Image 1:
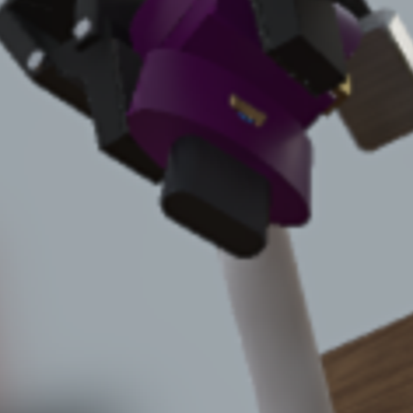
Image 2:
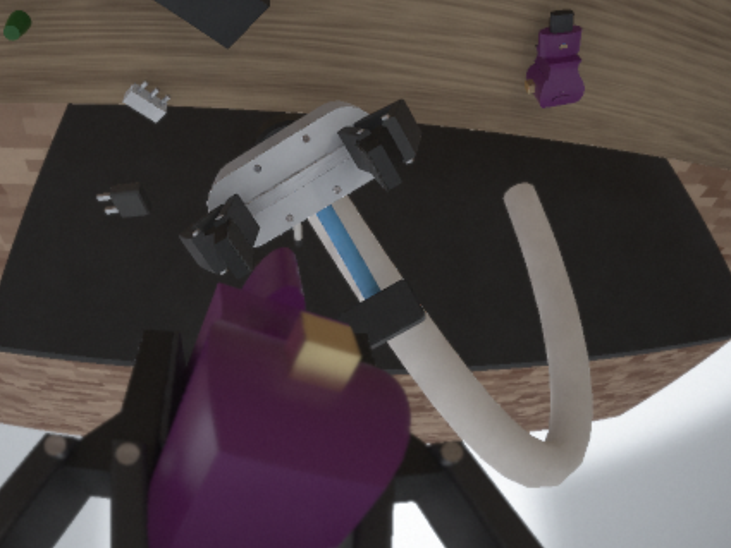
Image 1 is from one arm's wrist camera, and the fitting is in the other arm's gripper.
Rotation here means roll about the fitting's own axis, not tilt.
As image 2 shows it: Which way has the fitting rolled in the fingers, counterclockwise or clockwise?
clockwise
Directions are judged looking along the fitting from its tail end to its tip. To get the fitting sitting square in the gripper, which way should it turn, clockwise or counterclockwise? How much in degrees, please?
counterclockwise, 19.6 degrees
